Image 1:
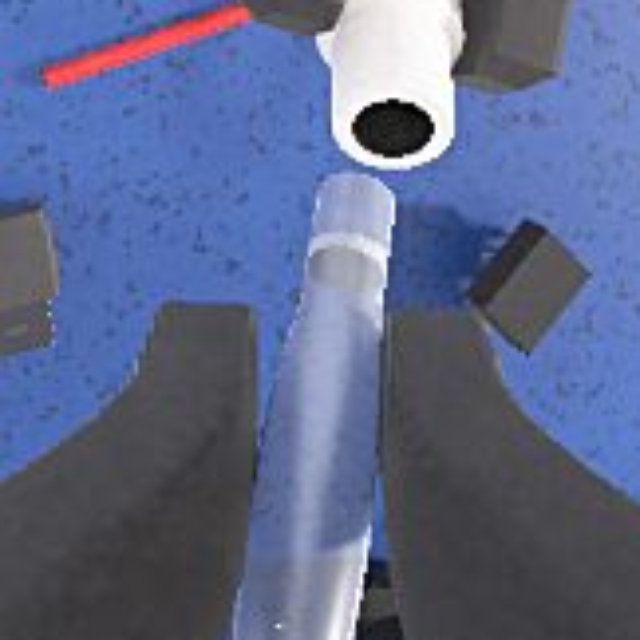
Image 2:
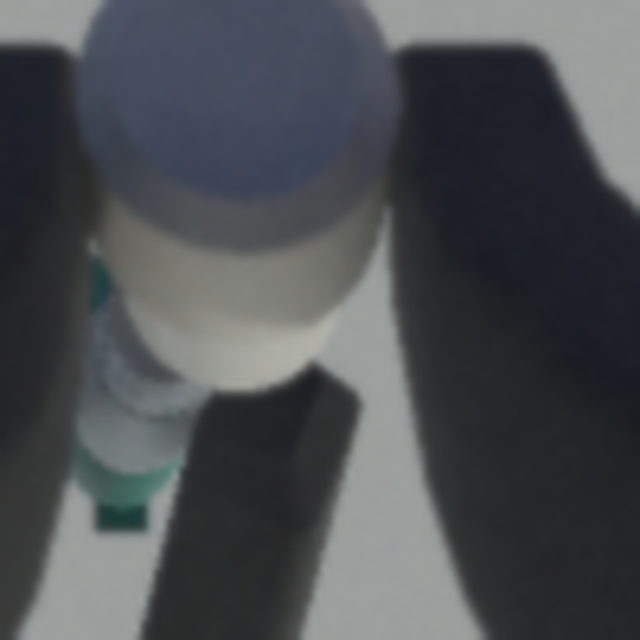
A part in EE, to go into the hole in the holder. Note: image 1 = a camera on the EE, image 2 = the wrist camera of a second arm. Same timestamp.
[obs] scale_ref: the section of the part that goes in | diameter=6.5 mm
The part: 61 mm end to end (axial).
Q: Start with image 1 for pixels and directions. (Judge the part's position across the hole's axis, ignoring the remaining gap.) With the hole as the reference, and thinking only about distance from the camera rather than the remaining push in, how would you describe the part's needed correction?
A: Further from the camera
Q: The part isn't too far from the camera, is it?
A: No, it isn't.
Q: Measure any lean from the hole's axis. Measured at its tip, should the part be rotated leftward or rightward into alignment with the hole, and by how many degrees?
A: Leftward, 7.8°
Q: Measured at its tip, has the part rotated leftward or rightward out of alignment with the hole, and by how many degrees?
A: Rightward, 7.8°
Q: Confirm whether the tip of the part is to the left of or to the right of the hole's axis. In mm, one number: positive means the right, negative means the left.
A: -3.2
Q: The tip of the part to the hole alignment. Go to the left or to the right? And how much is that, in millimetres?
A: right, 3.2 mm
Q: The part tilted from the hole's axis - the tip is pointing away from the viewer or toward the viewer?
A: toward
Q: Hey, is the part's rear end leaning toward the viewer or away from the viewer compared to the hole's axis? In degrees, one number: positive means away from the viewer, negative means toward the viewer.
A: +7.3
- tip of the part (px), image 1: (357, 193)
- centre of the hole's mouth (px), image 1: (393, 129)
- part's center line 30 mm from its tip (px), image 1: (302, 567)
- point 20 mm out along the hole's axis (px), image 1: (399, 323)
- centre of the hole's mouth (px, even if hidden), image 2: (231, 274)
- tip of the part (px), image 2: (167, 316)
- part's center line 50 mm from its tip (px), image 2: (122, 432)
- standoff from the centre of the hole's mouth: 8.0 mm
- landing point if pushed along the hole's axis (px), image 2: (165, 260)
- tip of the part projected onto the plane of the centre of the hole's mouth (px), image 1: (356, 122)
